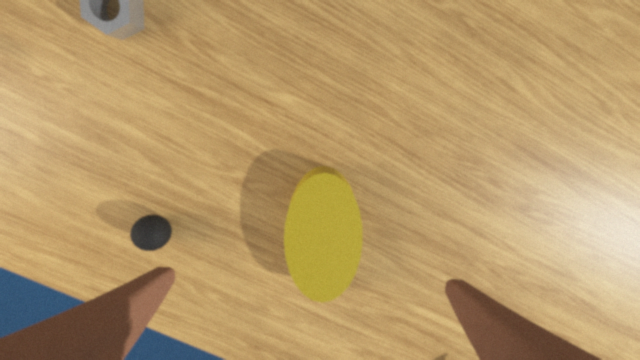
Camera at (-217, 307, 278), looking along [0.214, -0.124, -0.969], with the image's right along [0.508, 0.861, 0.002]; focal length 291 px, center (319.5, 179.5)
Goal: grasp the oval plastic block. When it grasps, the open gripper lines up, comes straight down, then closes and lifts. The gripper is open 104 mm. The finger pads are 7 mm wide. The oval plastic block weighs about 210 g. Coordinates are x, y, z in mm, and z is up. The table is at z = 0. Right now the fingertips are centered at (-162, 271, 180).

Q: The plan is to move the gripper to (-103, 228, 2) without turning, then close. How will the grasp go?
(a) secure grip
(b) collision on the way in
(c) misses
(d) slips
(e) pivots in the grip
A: a

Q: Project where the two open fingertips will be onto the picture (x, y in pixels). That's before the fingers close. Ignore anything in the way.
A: (259, 240) and (359, 245)

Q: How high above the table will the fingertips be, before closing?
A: 2 mm

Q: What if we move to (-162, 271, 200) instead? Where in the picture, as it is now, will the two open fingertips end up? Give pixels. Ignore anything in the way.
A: (143, 311) and (472, 324)

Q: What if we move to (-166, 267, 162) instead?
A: (181, 250) and (415, 260)

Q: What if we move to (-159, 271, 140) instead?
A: (216, 236) and (416, 245)

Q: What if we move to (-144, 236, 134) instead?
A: (184, 282) and (368, 290)

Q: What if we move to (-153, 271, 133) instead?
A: (226, 239) and (416, 247)
